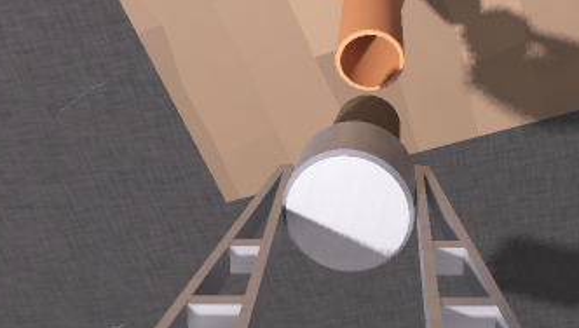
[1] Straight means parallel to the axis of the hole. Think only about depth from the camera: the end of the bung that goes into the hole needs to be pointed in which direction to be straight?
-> Toward the camera

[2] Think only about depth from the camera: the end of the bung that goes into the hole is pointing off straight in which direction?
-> Away from the camera

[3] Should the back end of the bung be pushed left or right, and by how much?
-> Right, 5°

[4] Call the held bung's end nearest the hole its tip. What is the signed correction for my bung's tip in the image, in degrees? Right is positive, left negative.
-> -5°

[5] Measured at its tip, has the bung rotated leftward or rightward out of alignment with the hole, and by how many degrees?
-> Rightward, 5°
